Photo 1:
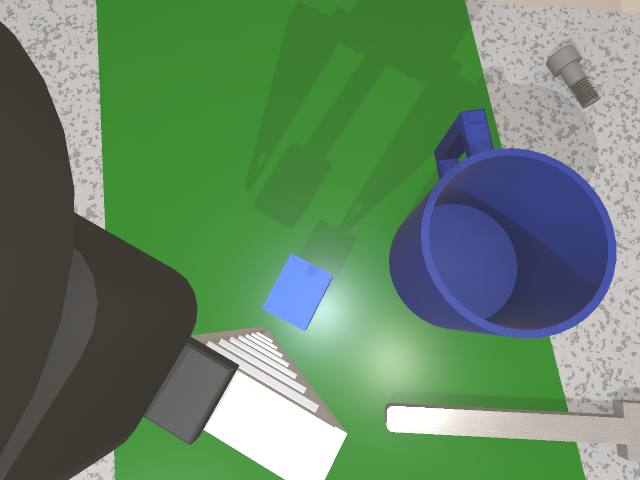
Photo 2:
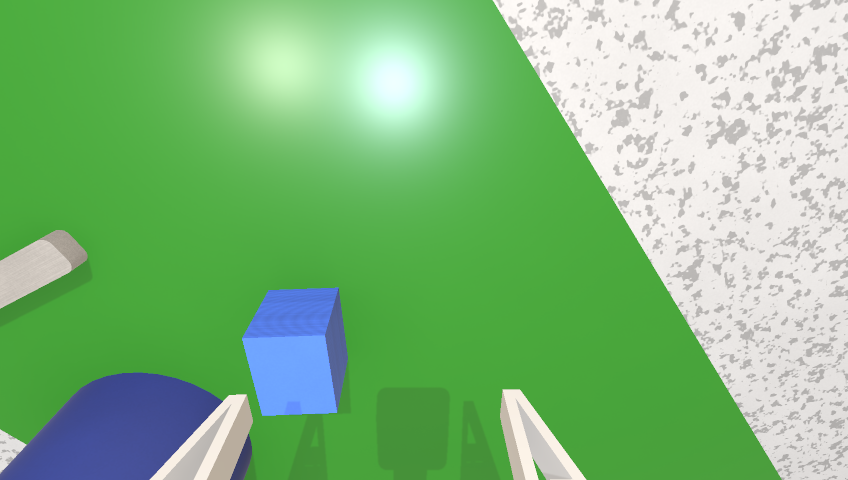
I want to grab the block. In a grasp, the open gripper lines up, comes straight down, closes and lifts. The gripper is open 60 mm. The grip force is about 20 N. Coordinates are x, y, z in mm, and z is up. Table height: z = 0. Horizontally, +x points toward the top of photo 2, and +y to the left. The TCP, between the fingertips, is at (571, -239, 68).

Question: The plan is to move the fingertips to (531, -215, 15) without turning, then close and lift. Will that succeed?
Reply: Yes

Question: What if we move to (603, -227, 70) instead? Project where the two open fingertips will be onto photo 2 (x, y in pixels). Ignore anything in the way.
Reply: (161, 302) and (459, 298)

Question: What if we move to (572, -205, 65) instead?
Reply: (115, 398) and (364, 393)
